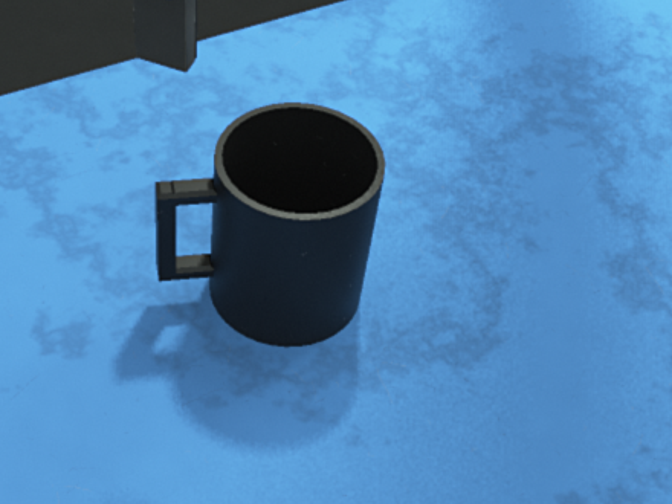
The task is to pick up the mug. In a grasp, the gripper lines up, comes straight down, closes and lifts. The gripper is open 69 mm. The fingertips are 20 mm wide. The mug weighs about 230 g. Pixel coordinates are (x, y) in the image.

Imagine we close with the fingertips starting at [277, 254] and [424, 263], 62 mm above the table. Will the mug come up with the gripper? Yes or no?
No
